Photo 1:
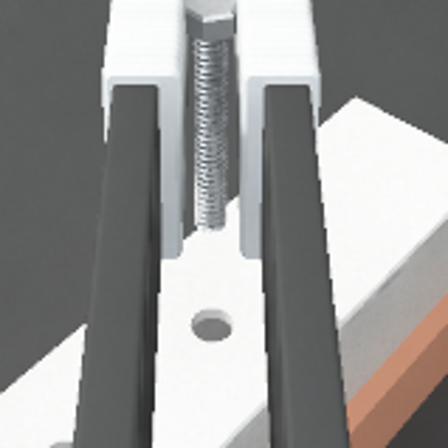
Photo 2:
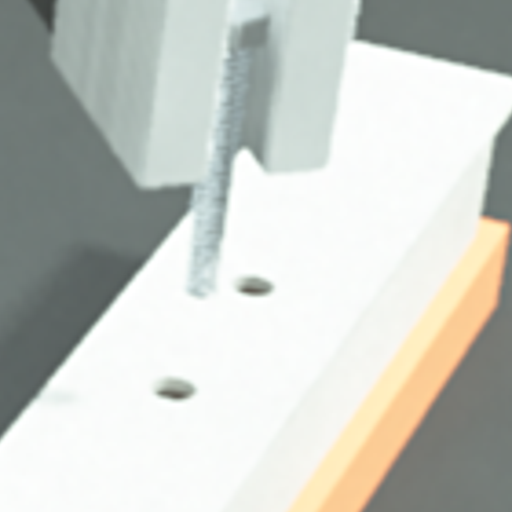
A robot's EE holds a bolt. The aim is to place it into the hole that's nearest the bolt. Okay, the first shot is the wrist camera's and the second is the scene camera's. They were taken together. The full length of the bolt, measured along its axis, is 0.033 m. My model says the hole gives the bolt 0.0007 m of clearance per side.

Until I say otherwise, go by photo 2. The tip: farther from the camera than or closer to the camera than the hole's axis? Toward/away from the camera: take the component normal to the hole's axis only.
closer
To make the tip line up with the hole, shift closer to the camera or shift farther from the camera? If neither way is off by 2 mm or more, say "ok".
farther
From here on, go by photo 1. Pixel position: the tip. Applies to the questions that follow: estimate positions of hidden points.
(210, 222)
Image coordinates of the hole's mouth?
(212, 324)
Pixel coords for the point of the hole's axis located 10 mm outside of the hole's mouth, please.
(212, 265)
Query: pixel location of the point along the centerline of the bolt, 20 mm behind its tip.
(210, 92)
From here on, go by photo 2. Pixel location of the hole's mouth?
(173, 388)
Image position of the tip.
(200, 291)
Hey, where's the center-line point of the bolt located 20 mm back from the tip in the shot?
(222, 121)
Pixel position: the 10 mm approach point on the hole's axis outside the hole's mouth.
(183, 308)
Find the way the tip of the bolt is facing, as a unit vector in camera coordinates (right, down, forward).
[-0.02, 0.82, 0.57]
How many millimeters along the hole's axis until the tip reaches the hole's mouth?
13.8 mm
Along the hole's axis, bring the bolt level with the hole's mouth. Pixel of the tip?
(185, 403)
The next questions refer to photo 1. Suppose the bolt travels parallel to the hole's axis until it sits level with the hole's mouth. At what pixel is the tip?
(210, 305)
